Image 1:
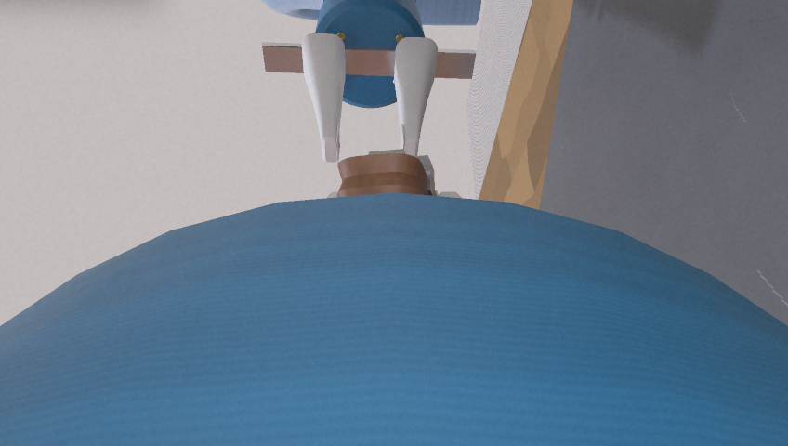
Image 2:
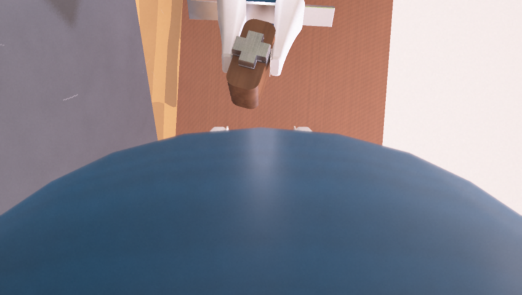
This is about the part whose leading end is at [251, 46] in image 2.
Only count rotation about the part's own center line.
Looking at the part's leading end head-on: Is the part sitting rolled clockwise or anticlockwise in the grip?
Clockwise
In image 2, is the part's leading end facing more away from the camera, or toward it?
Toward
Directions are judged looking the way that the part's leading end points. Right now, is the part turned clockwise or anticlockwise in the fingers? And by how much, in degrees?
Anticlockwise, 12 deg
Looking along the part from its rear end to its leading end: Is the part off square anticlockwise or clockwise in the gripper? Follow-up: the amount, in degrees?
Anticlockwise, 12 deg
